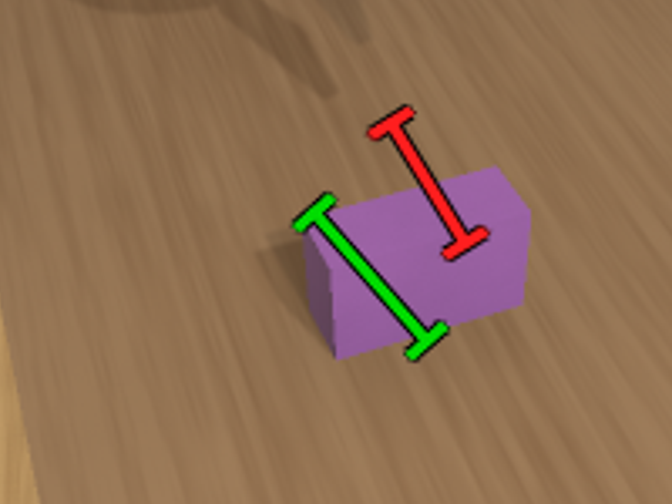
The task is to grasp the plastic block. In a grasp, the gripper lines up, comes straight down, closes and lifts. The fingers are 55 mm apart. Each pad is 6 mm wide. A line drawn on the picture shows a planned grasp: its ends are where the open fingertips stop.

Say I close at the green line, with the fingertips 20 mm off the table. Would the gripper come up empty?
No.
